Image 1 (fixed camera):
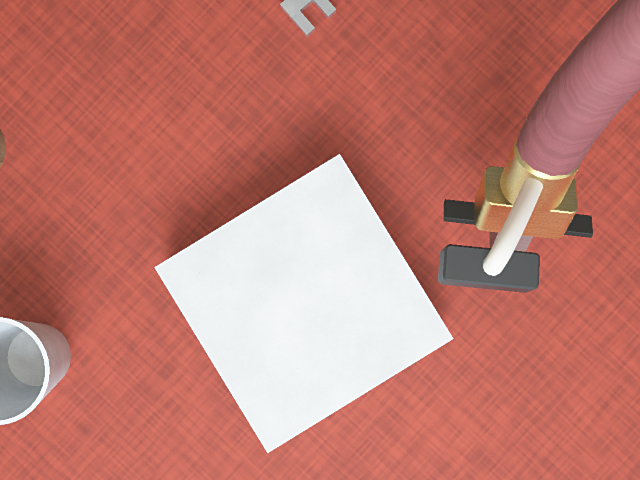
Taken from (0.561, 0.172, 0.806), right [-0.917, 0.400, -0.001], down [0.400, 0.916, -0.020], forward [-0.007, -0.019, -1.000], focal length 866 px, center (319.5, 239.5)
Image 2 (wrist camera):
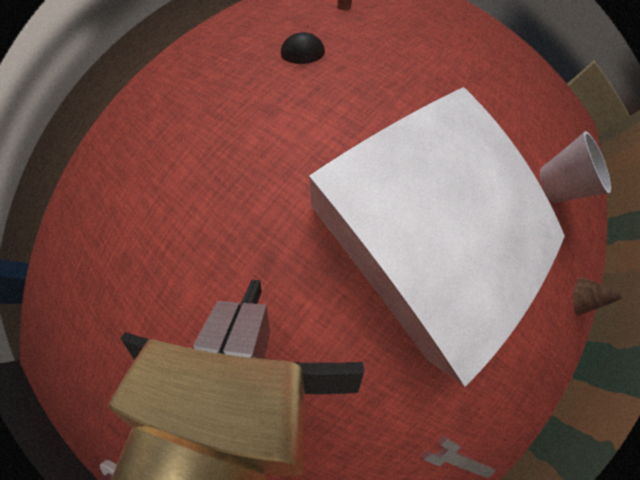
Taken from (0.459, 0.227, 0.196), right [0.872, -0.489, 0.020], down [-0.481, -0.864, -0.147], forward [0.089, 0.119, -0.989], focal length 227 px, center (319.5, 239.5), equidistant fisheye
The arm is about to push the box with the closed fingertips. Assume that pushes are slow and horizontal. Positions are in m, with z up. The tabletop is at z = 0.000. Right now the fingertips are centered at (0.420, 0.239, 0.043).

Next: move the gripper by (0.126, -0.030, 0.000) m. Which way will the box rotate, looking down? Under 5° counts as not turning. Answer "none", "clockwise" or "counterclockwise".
none
